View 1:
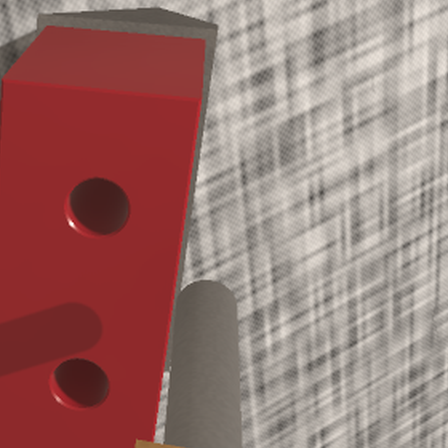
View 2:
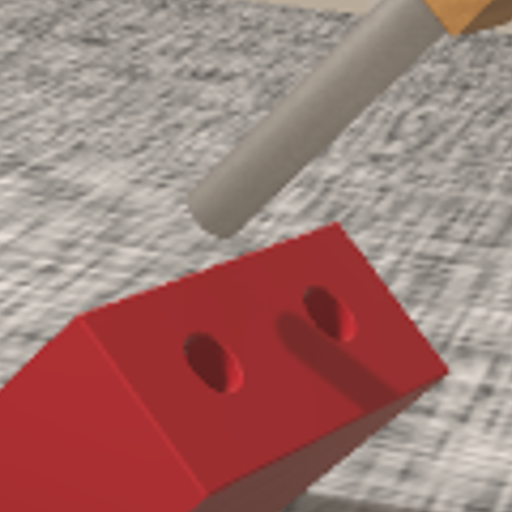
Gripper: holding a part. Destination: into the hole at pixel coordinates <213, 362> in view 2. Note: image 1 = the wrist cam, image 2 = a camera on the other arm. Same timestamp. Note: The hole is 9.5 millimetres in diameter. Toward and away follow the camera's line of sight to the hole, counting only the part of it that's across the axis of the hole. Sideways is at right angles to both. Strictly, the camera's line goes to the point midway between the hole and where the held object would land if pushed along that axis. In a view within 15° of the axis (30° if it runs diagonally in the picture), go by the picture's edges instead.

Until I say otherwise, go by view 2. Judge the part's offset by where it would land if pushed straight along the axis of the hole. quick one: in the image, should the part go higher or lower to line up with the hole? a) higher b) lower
b
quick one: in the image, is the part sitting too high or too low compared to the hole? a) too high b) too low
a
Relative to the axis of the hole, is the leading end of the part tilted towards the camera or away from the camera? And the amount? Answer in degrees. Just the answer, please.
0 degrees
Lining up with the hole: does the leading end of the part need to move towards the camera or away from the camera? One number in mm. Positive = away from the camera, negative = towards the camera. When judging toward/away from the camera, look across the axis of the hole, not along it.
-14
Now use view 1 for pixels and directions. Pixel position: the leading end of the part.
[206, 306]
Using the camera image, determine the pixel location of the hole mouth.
[97, 208]
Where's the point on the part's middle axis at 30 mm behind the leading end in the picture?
[203, 416]
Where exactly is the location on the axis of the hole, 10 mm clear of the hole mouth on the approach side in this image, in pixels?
[89, 232]
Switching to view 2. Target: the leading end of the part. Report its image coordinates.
[211, 213]
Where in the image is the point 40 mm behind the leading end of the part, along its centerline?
[400, 28]
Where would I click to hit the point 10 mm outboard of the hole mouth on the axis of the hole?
[259, 321]
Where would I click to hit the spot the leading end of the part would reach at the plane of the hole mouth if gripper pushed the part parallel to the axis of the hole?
[180, 243]
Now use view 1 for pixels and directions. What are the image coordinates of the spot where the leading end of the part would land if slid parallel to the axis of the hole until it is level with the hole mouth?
[206, 286]
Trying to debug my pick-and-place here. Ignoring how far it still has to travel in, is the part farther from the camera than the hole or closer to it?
Farther
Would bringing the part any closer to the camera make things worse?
No
